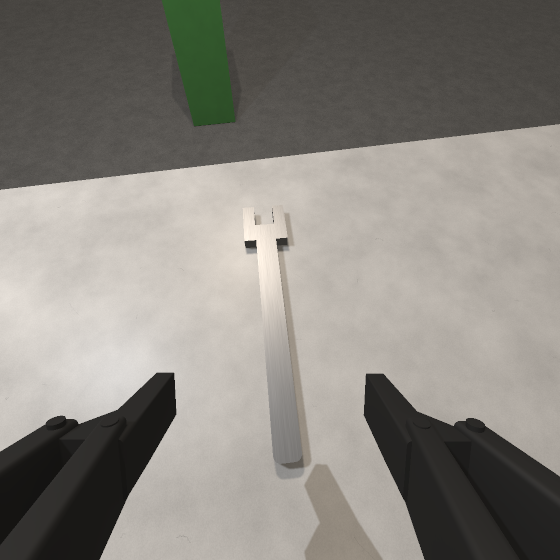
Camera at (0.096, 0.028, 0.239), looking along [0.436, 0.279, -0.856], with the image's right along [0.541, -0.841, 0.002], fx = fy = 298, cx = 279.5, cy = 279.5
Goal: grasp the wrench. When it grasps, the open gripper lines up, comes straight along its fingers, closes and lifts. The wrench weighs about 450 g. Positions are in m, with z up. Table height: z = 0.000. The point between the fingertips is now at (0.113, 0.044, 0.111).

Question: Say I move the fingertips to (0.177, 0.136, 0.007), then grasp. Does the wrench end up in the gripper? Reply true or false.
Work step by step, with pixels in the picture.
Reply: Open fingertips: (183, 292) and (270, 293)
Their height above the table: 0.007 m
Way in: a finger hits the wrench at (271, 306).
Answer: false
